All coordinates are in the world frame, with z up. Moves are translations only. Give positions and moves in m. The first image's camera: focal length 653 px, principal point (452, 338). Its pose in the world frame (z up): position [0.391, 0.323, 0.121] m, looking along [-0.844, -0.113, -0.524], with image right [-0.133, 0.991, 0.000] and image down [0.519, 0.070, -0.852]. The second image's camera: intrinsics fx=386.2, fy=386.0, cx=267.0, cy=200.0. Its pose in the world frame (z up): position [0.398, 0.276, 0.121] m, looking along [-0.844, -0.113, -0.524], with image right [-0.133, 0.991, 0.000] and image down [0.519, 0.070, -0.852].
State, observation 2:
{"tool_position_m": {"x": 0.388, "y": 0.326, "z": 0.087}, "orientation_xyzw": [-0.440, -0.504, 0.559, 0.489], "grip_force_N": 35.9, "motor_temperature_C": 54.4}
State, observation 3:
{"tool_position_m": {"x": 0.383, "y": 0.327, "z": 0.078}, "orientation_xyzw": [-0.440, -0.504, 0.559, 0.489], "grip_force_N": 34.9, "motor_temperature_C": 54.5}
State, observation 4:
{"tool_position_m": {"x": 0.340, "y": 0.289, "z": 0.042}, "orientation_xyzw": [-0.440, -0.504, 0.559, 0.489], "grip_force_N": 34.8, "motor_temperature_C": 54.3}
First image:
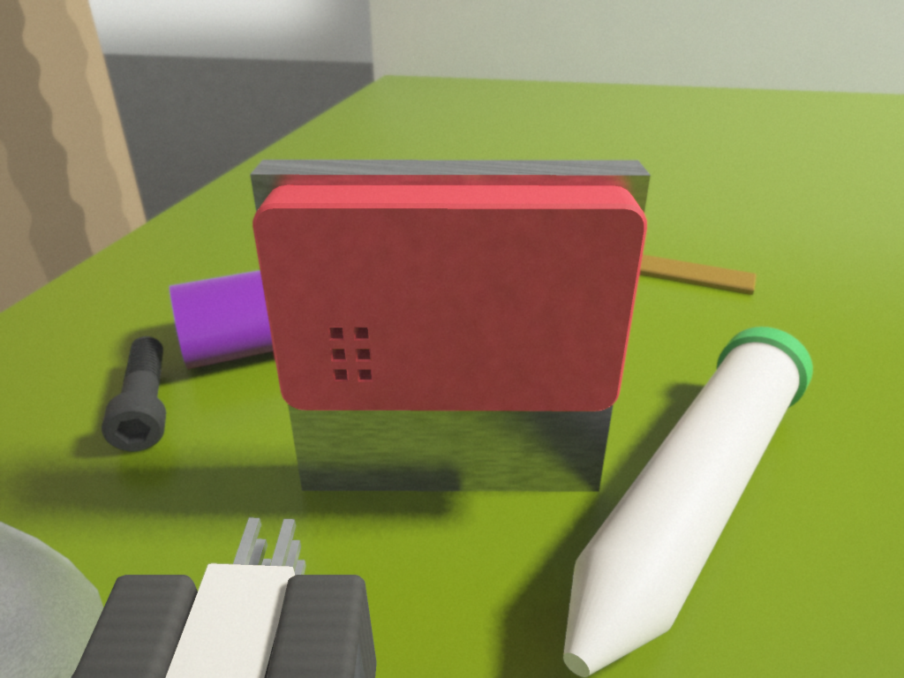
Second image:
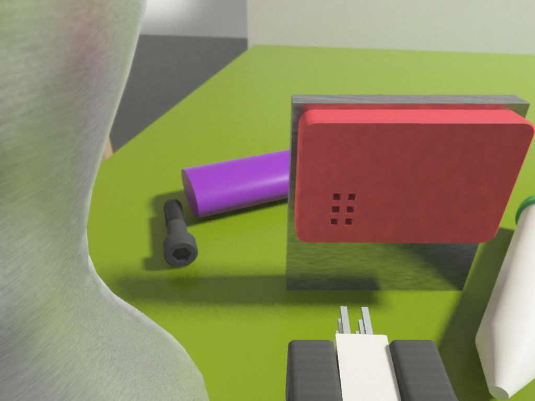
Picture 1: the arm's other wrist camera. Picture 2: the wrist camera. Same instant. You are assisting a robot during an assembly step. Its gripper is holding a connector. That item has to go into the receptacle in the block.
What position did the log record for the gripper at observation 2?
{"x": 0.388, "y": 0.326, "z": 0.087}
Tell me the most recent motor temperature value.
54.3 C
